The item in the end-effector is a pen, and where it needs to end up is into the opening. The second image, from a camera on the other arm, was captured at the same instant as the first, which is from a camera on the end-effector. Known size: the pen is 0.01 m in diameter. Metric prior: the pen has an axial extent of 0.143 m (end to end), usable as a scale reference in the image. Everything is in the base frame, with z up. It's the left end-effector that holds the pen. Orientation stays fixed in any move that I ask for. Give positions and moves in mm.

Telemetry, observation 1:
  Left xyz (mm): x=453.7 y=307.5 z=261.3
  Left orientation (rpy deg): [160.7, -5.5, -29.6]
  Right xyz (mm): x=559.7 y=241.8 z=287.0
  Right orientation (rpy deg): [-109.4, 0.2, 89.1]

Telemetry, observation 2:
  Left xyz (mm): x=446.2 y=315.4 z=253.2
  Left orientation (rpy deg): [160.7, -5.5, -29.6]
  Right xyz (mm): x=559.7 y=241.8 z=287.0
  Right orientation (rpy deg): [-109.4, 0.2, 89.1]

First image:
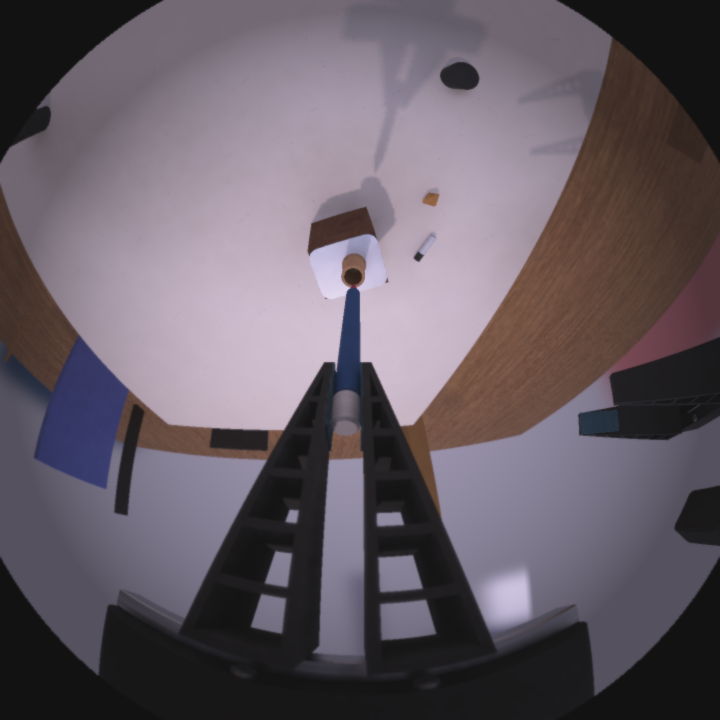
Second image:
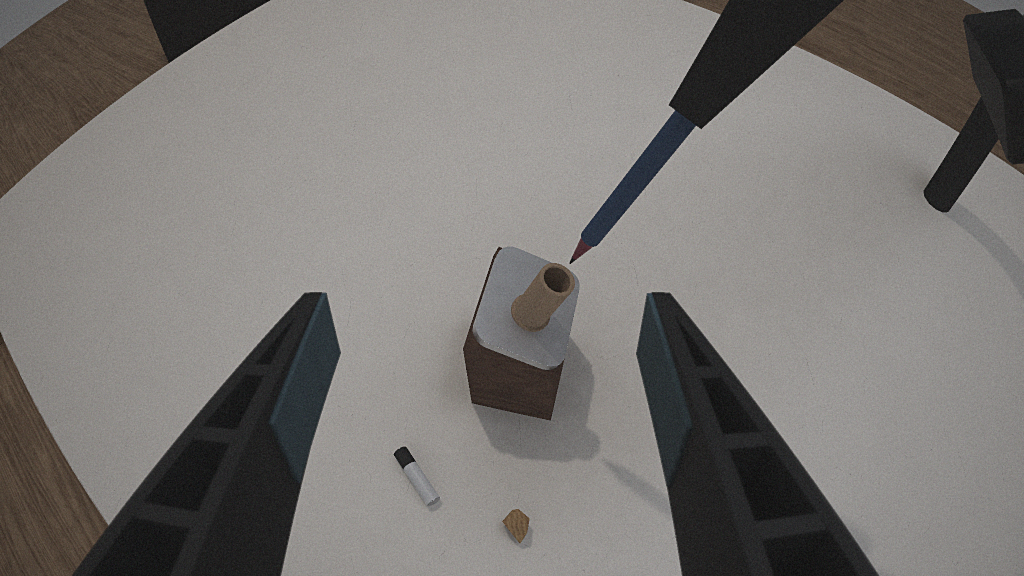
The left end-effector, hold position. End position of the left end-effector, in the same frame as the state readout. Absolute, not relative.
x=446.2 y=315.4 z=253.2

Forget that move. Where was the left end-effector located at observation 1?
x=453.7 y=307.5 z=261.3

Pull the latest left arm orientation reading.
[160.7, -5.5, -29.6]

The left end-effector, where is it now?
x=446.2 y=315.4 z=253.2
